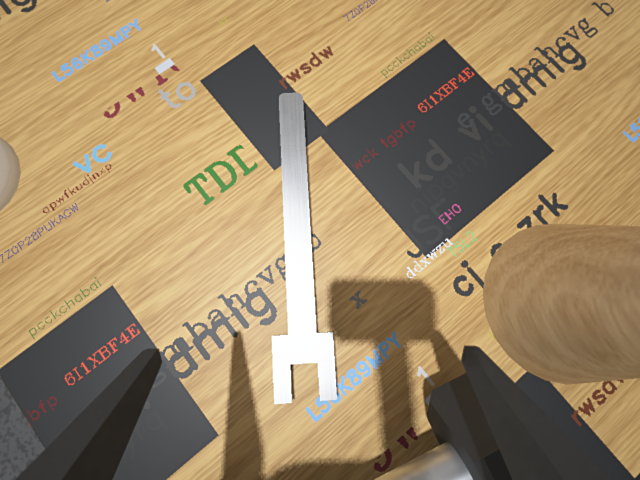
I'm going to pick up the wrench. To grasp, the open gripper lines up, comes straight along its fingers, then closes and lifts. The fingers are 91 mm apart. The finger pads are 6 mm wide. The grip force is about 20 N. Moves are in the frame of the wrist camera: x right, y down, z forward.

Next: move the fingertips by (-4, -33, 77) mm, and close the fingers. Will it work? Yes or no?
Yes
